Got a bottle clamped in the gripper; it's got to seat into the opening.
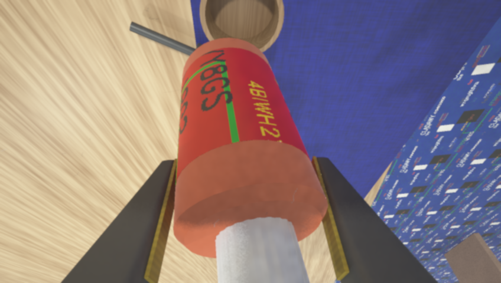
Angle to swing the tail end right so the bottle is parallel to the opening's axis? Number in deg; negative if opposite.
-8

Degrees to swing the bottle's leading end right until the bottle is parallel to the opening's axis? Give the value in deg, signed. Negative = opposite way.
8

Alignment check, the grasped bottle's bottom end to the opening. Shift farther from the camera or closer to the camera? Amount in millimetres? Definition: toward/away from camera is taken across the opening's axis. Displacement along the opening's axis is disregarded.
4.4 mm closer

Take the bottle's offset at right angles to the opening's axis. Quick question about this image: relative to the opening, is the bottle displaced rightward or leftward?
It's displaced leftward.

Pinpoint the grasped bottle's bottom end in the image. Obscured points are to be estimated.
(227, 78)

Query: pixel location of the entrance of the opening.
(242, 18)

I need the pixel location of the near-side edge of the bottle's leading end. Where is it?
(228, 41)

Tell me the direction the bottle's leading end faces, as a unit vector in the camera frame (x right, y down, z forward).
[-0.16, -0.73, 0.66]

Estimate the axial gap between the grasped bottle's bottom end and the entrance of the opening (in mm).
49.8

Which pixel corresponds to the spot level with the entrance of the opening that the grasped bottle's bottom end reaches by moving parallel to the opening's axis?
(231, 26)

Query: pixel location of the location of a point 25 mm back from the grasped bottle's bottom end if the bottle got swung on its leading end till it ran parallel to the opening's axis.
(223, 125)
